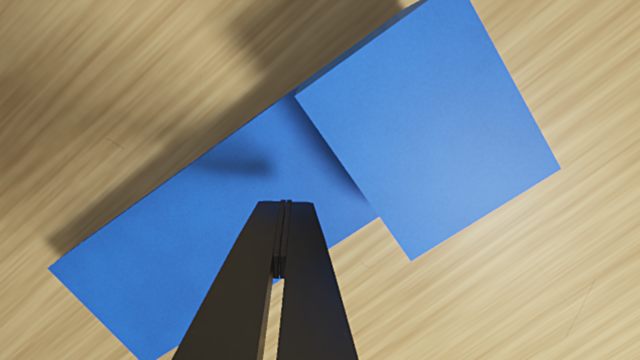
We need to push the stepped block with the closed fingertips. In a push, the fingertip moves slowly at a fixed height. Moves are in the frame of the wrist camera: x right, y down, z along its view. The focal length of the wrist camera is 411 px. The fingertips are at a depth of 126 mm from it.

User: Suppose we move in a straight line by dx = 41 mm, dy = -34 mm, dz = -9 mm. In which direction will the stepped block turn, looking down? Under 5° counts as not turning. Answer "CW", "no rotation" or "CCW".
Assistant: no rotation
